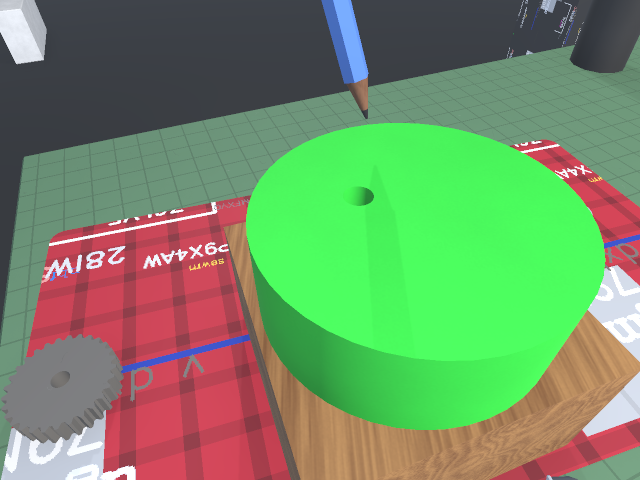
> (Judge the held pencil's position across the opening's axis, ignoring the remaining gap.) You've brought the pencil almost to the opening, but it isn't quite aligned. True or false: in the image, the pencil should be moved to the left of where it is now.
True
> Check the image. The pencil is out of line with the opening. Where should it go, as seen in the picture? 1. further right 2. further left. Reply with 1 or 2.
2
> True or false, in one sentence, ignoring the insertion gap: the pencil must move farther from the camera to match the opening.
False, it must not move farther from the camera.
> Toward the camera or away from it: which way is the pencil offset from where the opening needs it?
Away
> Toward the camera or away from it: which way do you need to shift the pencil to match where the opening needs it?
Toward
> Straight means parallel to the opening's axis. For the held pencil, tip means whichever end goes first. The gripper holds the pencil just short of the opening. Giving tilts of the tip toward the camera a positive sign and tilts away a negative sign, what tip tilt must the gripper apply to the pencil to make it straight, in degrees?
-7°
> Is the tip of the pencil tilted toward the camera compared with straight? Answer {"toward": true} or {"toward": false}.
{"toward": true}
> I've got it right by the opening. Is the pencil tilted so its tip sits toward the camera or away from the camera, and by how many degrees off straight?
Tip toward the camera, 7°
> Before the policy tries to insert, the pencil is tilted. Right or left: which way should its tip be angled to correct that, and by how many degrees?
Left, 18 degrees
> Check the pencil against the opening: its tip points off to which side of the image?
Right
